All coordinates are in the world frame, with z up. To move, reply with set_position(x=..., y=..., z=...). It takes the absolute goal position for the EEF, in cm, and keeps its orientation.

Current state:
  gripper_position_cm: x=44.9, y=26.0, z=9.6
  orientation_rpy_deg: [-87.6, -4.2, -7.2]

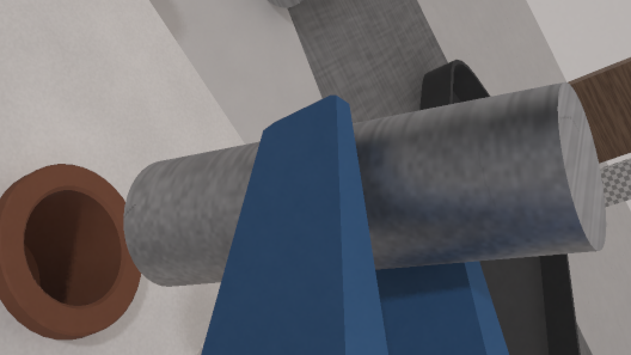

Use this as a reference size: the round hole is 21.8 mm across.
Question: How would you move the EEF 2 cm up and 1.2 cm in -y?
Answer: set_position(x=44.9, y=24.8, z=11.6)
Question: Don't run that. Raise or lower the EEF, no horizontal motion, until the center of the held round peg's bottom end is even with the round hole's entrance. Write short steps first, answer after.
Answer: Now at x=44.9, y=26.0, z=9.6
Move by x=0.0, y=0.0, z=-2.2
x: 44.9 + 0.0 = 44.9
y: 26.0 + 0.0 = 26.0
z: 9.6 - 2.2 = 7.4
Final answer: set_position(x=44.9, y=26.0, z=7.4)
